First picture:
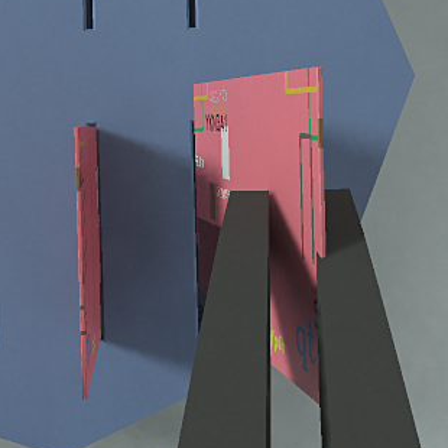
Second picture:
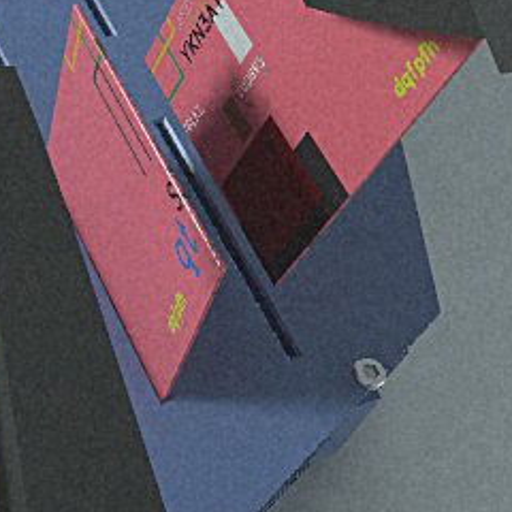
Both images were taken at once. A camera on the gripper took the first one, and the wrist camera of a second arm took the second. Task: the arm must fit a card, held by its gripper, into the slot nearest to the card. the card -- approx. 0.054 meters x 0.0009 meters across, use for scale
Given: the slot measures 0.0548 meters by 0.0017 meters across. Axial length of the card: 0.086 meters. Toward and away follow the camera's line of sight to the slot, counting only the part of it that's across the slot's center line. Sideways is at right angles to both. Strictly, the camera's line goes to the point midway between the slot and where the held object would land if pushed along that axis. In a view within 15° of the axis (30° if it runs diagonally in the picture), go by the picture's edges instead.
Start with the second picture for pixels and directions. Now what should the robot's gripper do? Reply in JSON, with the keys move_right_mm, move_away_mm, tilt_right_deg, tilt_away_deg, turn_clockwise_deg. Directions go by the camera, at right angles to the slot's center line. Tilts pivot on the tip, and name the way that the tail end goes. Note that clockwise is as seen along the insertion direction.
{"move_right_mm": 7.4, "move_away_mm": -6.4, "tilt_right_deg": -8, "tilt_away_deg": -7, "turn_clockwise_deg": 0}
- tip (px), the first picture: [197, 193]
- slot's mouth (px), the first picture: [198, 228]
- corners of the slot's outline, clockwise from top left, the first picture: [192, 124], [199, 124], [205, 332], [198, 332]
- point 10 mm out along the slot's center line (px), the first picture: [201, 233]
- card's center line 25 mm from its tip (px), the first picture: [223, 203]
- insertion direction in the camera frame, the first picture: [-0.14, 0.00, 0.99]
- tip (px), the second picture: [206, 165]
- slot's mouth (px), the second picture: [222, 230]
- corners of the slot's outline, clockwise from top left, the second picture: [157, 124], [165, 122], [296, 351], [288, 353]
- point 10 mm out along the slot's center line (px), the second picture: [233, 205]
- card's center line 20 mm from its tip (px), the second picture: [245, 107]
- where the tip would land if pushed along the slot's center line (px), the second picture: [197, 190]
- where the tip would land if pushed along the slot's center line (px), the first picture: [195, 190]
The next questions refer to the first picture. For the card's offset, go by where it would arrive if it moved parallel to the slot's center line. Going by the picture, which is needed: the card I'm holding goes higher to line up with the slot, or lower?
lower
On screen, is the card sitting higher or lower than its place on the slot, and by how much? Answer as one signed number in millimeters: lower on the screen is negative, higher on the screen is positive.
+9.7 mm
